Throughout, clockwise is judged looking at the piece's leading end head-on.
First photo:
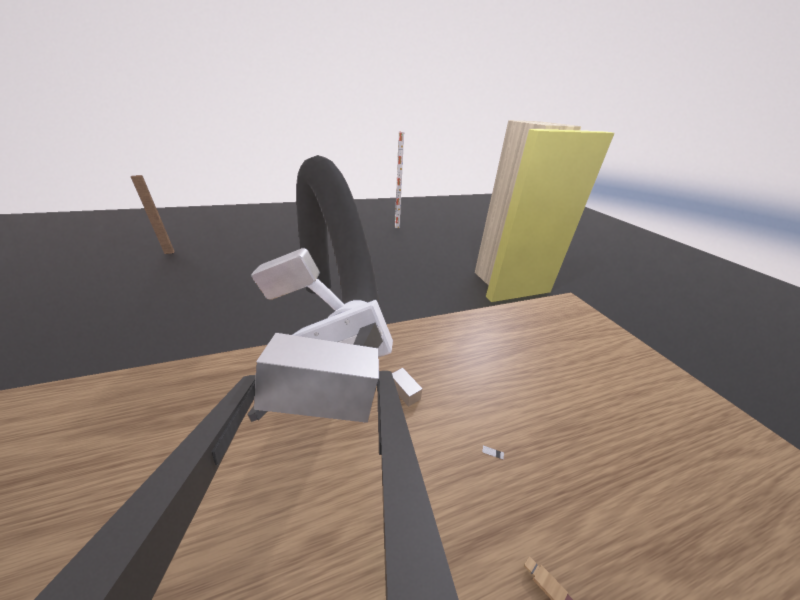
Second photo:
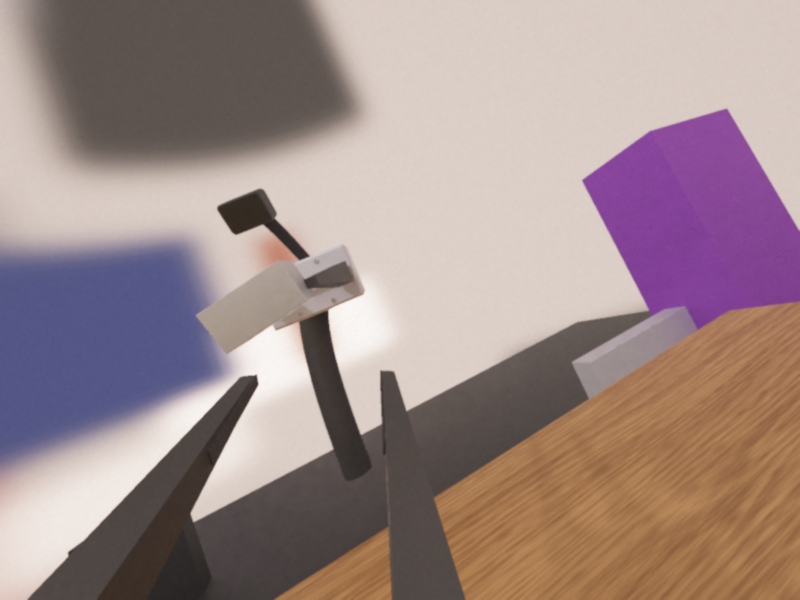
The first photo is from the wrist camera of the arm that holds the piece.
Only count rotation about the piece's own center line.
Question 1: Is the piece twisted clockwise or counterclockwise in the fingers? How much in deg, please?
12 degrees counterclockwise
